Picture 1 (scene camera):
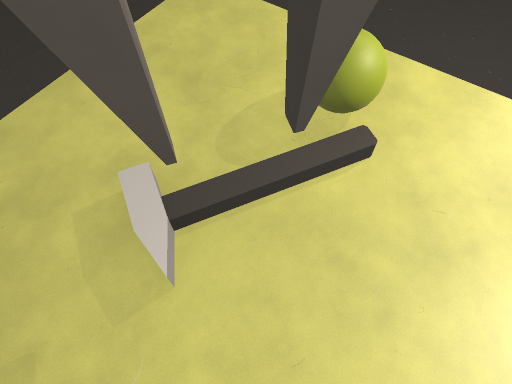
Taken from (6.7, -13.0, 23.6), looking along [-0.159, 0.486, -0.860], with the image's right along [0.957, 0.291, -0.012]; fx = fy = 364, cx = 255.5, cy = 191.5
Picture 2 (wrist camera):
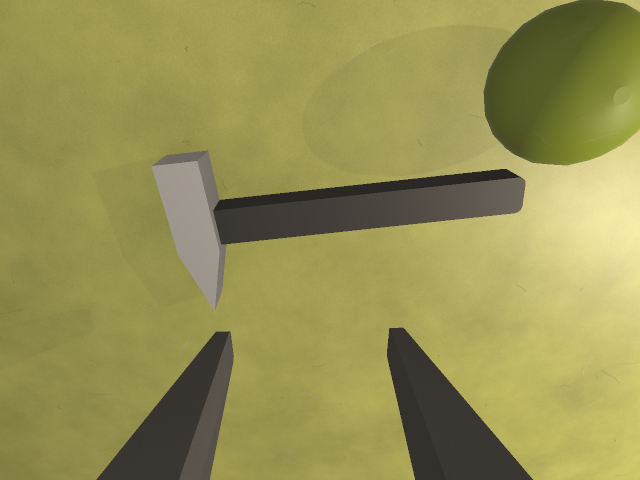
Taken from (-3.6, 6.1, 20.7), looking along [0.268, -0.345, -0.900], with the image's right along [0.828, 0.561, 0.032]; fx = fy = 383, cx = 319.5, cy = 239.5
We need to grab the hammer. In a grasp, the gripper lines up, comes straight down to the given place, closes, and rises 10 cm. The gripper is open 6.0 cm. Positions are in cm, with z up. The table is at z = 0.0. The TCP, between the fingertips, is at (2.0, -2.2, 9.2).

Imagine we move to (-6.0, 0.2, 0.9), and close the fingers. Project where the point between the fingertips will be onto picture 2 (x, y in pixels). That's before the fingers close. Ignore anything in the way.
(202, 132)

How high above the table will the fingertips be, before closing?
0.9 cm

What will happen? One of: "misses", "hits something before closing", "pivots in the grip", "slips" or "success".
misses

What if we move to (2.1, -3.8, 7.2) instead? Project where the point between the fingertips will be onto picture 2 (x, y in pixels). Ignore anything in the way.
(291, 337)

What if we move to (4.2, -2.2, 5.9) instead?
(347, 315)
